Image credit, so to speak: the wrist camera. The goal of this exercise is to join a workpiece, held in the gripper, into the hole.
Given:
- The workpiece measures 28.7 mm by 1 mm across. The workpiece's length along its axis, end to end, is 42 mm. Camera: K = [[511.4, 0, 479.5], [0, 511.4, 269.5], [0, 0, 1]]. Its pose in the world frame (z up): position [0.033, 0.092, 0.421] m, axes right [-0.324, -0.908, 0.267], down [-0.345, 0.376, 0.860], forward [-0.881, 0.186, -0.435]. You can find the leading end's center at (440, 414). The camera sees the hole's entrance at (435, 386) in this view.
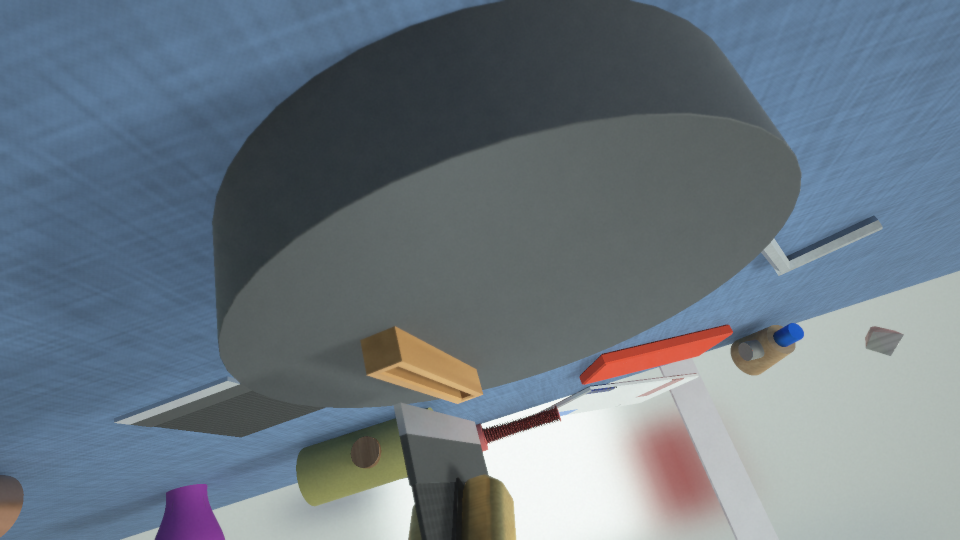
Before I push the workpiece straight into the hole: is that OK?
Yes. It's lined up and straight, so slide it straight in.
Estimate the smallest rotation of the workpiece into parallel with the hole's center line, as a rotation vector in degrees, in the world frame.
[0, 0, 0]
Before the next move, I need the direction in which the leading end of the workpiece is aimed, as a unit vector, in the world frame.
[0.00, 0.00, -1.00]
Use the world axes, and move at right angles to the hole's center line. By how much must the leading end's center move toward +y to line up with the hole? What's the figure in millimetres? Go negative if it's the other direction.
0.0
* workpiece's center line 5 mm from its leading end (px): (448, 447)
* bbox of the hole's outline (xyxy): [382, 367, 472, 400]
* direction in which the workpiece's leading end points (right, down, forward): [-0.27, -0.86, 0.44]
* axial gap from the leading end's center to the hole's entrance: 4.6 mm
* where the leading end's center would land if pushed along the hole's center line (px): (433, 386)
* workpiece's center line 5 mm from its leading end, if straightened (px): (448, 447)
